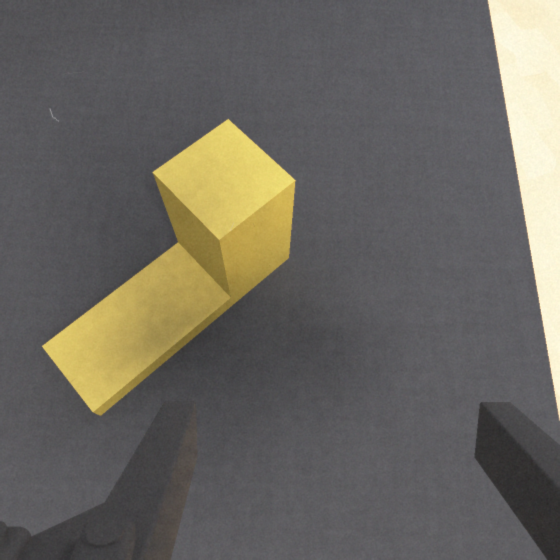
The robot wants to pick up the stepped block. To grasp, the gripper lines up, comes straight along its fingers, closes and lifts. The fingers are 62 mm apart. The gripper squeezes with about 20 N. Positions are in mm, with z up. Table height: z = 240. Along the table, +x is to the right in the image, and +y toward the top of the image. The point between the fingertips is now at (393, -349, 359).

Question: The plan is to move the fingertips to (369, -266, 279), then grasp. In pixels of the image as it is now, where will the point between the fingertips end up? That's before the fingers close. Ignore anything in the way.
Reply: (249, 250)

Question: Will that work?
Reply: No
